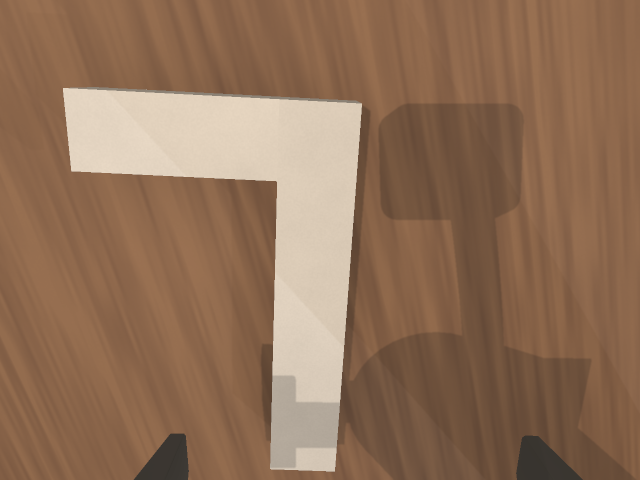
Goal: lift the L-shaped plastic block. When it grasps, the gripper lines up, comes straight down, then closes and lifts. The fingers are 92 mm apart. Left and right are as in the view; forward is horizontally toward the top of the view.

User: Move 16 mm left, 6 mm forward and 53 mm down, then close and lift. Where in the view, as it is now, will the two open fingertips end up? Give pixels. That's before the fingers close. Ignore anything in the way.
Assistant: (177, 338) and (423, 340)

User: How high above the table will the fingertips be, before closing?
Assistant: 27 mm

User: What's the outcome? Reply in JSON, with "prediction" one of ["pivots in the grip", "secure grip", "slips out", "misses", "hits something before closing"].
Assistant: {"prediction": "misses"}
